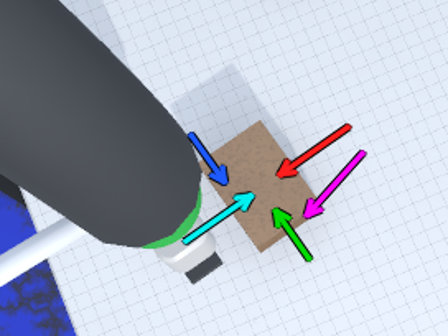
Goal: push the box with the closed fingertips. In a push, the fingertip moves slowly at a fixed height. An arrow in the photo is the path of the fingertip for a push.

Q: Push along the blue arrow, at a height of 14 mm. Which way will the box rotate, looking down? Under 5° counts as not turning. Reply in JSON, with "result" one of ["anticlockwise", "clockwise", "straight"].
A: {"result": "anticlockwise"}

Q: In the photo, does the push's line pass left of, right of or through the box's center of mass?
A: Left of it

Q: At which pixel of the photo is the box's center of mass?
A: [260, 186]

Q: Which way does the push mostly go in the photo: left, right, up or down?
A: down

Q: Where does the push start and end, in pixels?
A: From [191, 134] to [224, 182]
